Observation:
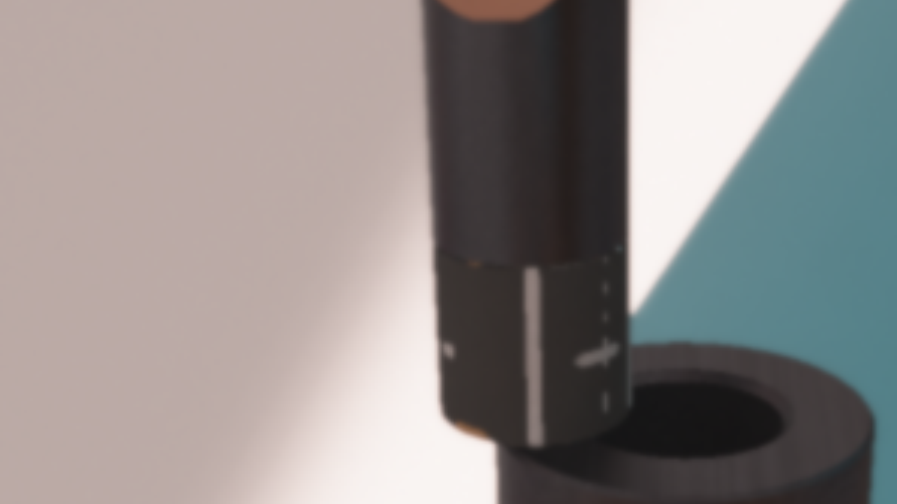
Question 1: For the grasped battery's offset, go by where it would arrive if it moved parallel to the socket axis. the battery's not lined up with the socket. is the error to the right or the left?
to the left
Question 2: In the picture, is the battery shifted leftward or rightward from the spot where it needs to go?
It's shifted leftward.
